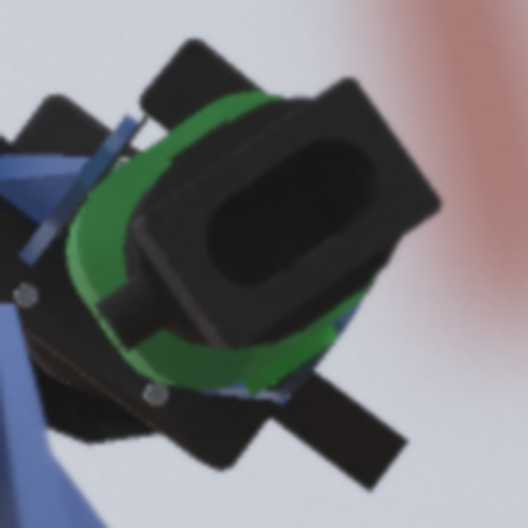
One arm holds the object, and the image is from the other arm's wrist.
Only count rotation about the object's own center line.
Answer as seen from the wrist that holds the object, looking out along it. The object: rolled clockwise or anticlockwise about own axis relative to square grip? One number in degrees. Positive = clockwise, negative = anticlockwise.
-18
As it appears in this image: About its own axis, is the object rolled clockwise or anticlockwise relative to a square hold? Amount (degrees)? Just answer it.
Clockwise, 18°
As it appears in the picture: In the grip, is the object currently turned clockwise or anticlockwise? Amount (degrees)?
Clockwise, 18°
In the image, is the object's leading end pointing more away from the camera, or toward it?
Toward
